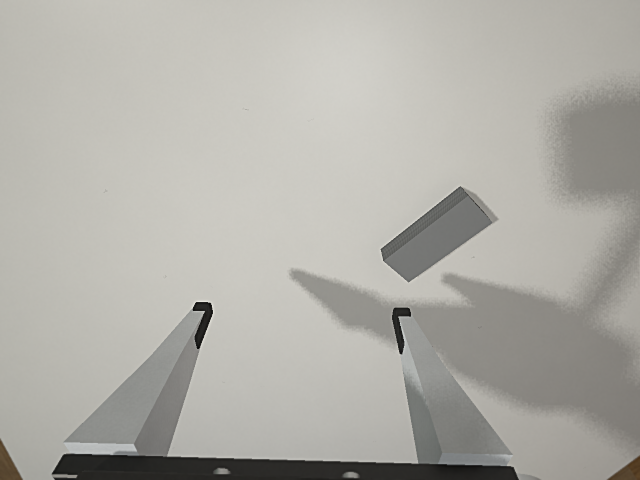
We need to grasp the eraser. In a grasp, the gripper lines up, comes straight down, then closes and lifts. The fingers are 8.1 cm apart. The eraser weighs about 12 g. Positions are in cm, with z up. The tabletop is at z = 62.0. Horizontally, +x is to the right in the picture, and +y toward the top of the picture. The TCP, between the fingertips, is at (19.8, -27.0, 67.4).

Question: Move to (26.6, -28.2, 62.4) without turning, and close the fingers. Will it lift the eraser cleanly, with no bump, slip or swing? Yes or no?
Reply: No
